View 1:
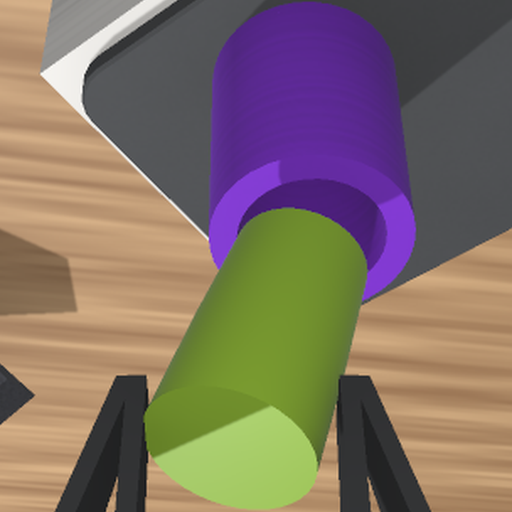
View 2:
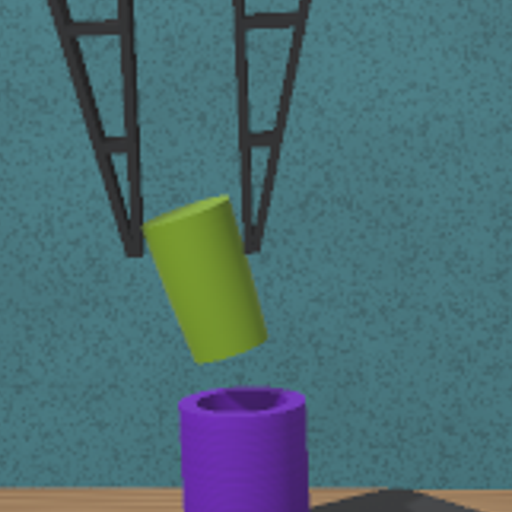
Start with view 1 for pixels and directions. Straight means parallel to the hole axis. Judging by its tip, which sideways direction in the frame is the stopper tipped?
Right
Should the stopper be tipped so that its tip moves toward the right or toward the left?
Its tip should move toward the left.
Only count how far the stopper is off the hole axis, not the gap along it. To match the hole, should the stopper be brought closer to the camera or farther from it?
Farther
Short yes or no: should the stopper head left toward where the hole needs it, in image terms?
No
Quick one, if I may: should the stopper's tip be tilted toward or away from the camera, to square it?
Toward
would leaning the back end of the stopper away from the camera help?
yes
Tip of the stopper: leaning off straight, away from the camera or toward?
Away
